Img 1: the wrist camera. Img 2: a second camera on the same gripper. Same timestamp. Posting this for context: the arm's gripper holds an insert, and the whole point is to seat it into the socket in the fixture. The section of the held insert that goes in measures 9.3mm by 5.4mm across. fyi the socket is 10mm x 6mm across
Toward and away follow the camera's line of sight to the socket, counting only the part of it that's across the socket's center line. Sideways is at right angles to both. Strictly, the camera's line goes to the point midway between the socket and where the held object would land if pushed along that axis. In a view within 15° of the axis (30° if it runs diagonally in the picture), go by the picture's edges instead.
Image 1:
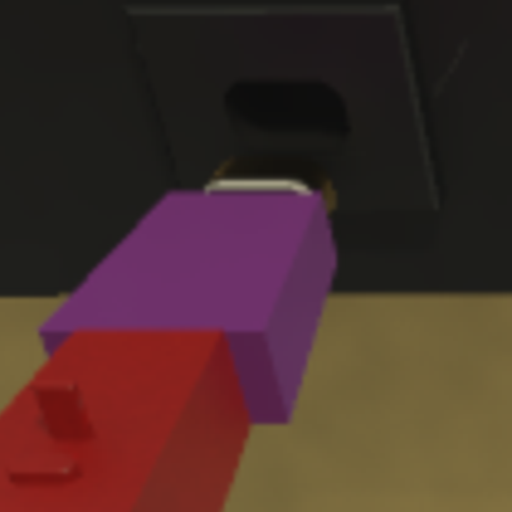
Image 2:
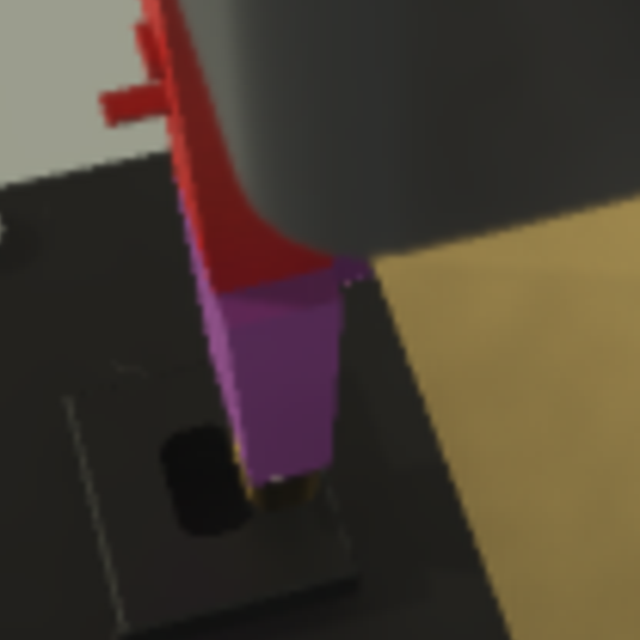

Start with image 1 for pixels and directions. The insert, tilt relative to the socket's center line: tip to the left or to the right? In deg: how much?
1° right
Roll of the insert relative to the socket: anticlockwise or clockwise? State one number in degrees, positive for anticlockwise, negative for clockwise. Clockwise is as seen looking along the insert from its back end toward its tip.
0
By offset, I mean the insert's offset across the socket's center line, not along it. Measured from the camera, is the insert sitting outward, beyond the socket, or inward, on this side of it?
Outward
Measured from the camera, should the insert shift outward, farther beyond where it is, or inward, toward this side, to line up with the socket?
Inward
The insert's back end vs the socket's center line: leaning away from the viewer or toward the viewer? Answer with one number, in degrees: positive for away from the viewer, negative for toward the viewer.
-1
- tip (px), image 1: (278, 185)
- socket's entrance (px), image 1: (287, 115)
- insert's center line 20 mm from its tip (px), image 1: (207, 307)
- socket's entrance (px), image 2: (206, 479)
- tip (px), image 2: (273, 460)
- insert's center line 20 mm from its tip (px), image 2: (261, 308)
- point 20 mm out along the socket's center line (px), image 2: (193, 328)
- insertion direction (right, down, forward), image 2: [-0.02, 0.69, 0.72]
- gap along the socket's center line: 2.6 mm
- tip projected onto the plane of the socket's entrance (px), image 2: (274, 478)
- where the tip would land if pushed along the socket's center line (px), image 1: (286, 171)
